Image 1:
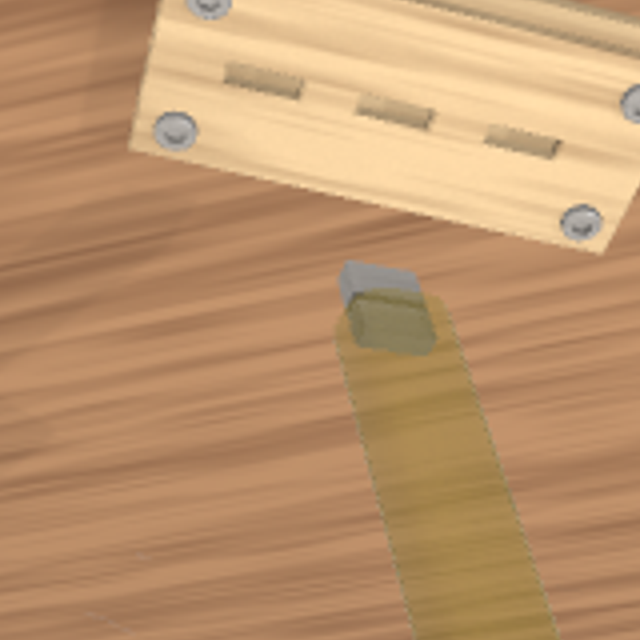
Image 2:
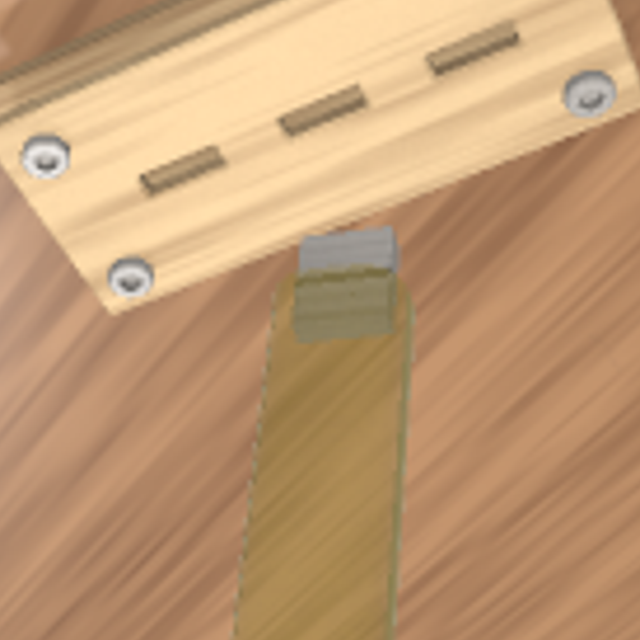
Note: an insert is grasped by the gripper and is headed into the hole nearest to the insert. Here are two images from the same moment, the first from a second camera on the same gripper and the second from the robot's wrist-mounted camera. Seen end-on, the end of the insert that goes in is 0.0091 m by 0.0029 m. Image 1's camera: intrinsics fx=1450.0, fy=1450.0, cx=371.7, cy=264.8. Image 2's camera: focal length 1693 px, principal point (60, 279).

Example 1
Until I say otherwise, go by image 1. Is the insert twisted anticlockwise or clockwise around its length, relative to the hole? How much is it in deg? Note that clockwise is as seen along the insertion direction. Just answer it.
8 degrees clockwise
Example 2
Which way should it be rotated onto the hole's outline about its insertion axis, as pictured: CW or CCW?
CCW
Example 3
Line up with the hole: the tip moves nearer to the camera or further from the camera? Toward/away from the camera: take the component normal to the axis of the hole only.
Nearer
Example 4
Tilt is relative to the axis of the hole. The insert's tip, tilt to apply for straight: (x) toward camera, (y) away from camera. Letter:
y
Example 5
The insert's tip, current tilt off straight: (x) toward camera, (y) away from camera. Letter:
x
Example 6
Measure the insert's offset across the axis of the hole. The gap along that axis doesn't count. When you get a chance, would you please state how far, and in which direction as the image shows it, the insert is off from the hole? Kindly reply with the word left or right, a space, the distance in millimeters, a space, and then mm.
left 2.6 mm
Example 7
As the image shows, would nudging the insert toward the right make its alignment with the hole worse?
No
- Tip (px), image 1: (375, 274)
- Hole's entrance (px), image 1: (395, 114)
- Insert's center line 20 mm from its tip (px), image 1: (415, 404)
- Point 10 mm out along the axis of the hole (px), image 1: (396, 163)
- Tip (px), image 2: (350, 241)
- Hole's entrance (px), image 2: (323, 113)
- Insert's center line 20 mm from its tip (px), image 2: (335, 406)
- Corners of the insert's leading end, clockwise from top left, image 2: (303, 236), (391, 226), (397, 245), (310, 255)
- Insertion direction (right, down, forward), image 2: [0.00, -0.68, 0.73]
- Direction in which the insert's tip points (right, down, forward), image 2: [0.18, -0.75, 0.64]
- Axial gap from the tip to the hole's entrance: 26.0 mm
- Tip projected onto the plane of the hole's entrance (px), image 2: (320, 81)
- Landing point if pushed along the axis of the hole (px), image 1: (375, 137)
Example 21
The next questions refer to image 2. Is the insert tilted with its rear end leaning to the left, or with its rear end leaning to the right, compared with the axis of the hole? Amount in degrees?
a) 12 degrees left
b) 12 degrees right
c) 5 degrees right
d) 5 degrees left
a
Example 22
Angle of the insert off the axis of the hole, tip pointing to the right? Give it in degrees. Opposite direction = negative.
12
